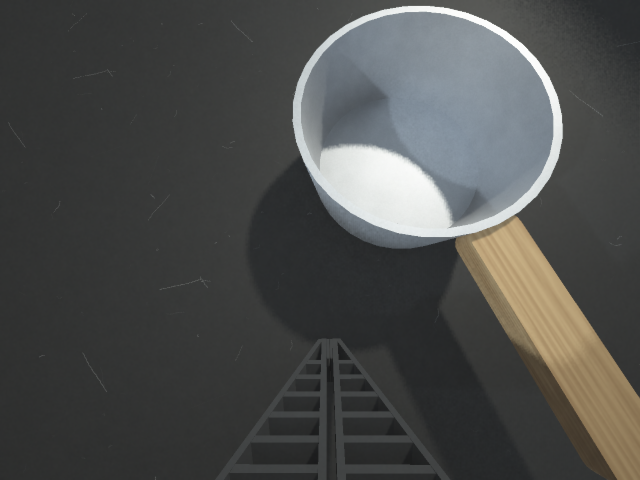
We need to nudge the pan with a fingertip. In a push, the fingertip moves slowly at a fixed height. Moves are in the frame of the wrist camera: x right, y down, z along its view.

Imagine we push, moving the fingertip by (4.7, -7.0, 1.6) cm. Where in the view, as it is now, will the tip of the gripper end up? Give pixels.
(414, 211)

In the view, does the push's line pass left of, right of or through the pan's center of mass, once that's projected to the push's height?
Right of it

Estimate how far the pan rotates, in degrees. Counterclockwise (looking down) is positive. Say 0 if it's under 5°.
11
